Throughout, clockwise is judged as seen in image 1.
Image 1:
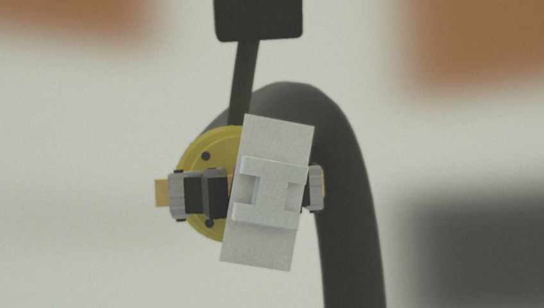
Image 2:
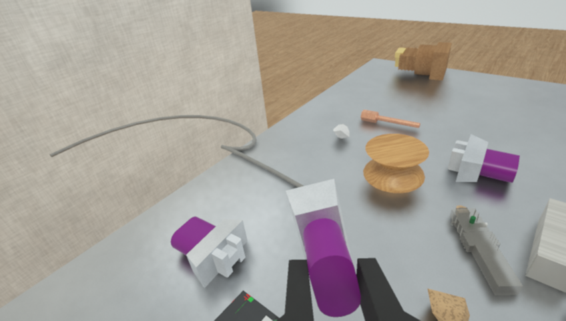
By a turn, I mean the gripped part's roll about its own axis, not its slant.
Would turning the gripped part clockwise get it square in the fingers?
no

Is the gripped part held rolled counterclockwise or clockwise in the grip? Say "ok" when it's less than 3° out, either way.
clockwise
